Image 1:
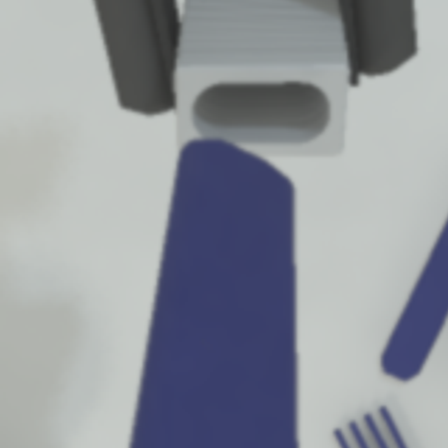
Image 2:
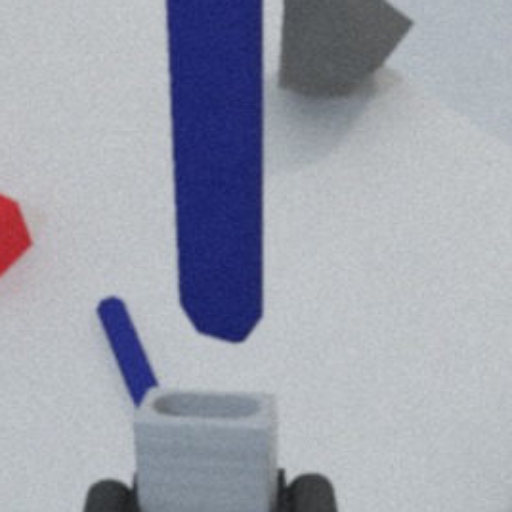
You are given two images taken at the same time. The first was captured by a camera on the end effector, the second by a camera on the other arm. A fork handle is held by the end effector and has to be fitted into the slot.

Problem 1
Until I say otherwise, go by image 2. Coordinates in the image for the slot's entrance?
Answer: (206, 405)

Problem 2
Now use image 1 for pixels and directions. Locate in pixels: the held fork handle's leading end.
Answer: (237, 160)

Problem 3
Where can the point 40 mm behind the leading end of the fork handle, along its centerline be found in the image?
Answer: (222, 366)

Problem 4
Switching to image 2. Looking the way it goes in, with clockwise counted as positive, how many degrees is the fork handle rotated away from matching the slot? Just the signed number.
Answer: +26

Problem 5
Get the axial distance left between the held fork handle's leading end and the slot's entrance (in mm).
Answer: 11.2 mm

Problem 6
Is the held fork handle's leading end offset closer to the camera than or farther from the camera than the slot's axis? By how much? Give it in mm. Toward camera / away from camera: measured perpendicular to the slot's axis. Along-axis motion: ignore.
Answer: Closer, 0.4 mm

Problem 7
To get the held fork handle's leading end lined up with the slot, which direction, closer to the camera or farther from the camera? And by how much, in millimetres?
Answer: Farther, 0.4 mm

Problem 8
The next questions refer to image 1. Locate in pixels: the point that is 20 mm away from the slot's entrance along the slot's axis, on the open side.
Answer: (261, 199)

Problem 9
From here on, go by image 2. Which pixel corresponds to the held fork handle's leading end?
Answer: (220, 334)

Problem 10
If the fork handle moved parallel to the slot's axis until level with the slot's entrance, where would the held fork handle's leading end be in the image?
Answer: (223, 405)

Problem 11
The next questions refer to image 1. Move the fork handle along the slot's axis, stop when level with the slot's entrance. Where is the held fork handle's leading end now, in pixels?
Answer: (238, 115)

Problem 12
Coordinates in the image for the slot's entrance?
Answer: (260, 113)

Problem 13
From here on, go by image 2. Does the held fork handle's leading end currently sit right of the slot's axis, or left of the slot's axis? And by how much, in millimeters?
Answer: Right, 2.6 mm

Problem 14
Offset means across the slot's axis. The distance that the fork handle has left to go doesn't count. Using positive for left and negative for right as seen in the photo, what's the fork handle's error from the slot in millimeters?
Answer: -2.6 mm

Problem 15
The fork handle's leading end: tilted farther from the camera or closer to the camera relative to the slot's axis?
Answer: Farther

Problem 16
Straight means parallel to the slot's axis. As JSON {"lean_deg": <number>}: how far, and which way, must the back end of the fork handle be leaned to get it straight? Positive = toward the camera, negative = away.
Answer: {"lean_deg": -3}

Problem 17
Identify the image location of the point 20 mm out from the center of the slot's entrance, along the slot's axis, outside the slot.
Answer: (200, 275)

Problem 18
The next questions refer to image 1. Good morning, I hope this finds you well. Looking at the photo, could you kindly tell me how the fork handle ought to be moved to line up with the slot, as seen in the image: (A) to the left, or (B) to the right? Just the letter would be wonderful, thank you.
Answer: B

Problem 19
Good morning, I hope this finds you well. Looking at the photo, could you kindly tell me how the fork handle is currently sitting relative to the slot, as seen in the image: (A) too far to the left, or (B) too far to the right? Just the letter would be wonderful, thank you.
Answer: A
